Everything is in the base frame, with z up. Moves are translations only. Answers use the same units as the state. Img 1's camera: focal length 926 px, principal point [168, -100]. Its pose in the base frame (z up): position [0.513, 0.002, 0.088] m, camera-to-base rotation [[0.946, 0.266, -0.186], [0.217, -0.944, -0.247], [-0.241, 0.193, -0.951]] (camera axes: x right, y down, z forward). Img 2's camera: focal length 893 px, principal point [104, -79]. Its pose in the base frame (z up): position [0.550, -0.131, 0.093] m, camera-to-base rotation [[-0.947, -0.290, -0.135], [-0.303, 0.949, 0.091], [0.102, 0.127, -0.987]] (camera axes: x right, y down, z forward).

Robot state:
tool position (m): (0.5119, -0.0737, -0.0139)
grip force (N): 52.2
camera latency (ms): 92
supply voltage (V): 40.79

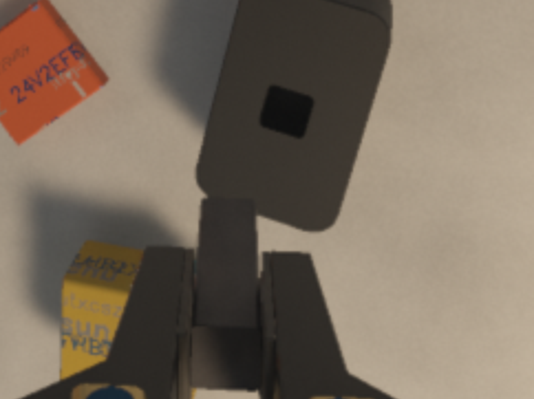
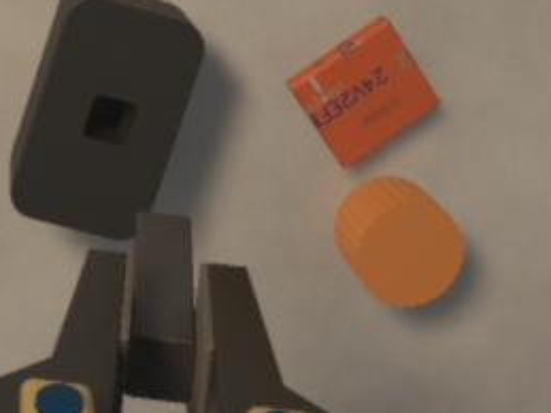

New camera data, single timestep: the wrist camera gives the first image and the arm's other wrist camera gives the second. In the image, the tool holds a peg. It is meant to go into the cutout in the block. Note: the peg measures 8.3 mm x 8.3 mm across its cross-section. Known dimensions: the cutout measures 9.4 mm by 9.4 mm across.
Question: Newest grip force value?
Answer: 52.2 N

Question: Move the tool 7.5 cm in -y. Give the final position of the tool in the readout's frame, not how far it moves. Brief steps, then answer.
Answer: Now at (0.5119, -0.0737, -0.0139)
Move by (0.0000, -0.0750, 0.0000)
x: 0.5119 + 0.0000 = 0.5119
y: -0.0737 - 0.0750 = -0.1487
z: -0.0139 + 0.0000 = -0.0139
Final answer: (0.5119, -0.1487, -0.0139)
